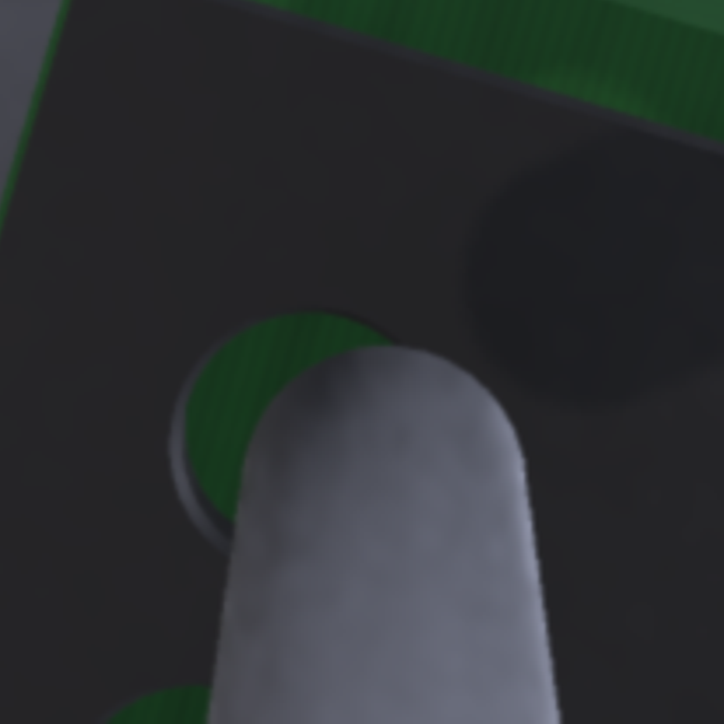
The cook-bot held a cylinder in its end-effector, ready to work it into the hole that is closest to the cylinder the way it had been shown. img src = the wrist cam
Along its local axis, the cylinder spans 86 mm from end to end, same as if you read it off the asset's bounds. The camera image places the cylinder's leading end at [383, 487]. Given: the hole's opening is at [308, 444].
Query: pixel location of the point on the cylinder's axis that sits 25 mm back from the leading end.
[383, 664]
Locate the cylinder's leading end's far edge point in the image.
[377, 628]
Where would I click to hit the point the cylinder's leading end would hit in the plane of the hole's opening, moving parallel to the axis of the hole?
[383, 375]
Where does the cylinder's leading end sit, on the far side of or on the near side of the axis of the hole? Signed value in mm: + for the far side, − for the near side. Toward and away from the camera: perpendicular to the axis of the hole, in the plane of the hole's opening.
-5.5
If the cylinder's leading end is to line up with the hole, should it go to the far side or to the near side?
far side
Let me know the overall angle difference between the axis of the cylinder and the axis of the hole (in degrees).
0°
